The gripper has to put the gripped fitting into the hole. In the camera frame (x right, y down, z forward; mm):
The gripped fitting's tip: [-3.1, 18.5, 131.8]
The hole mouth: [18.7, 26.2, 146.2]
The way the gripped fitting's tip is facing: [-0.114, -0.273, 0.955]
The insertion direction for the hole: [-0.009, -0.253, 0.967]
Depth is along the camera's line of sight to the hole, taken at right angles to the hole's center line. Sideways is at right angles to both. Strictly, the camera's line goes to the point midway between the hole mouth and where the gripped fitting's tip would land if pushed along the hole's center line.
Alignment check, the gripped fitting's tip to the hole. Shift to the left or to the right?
right
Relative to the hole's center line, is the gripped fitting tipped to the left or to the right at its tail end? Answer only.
right
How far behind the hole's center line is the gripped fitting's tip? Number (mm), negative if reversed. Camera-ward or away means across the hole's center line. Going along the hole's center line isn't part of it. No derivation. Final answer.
-14
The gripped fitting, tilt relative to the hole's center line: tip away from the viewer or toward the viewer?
toward
